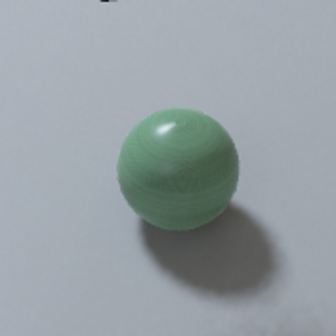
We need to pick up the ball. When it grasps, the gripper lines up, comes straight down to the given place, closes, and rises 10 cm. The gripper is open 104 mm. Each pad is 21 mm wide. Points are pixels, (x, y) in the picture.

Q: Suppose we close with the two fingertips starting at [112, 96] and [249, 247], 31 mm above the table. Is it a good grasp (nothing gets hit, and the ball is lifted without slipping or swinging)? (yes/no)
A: yes
